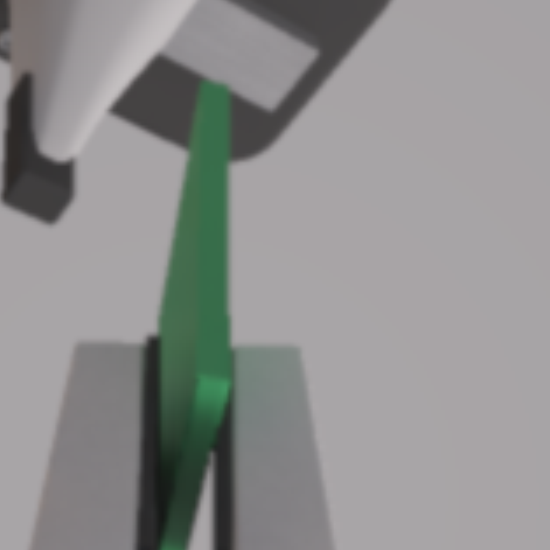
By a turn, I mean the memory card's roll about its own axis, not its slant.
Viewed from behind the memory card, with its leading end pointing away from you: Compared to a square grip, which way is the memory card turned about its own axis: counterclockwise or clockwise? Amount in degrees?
clockwise, 8°
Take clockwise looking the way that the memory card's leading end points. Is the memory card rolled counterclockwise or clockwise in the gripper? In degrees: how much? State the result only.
clockwise, 8°
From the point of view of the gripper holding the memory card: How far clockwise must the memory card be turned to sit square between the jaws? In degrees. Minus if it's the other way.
-8
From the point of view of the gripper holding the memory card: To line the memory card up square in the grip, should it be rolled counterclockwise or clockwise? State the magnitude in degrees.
counterclockwise, 8°
